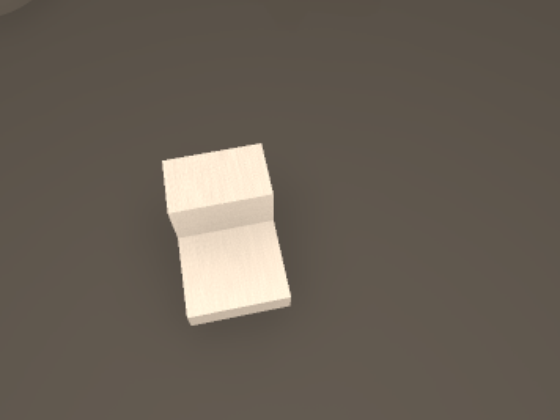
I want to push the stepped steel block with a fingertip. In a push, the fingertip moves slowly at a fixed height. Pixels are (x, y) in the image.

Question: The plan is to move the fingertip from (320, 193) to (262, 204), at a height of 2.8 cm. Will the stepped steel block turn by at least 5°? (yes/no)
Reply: no
